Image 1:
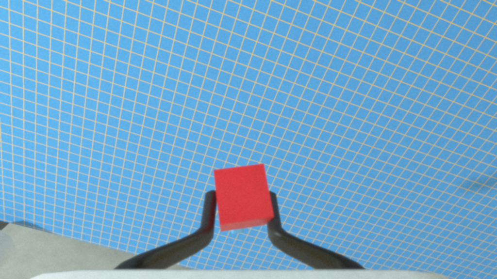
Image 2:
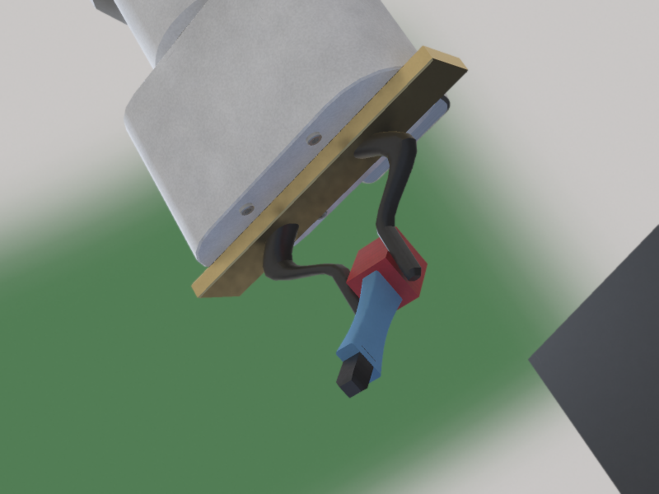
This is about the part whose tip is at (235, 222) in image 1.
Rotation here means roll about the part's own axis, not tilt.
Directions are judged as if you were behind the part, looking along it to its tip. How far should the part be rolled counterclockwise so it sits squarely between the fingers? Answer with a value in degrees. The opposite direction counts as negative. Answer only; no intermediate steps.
-9

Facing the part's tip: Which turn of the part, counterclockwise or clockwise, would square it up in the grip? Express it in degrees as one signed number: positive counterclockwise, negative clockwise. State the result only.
9

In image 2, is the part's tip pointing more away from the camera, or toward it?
toward
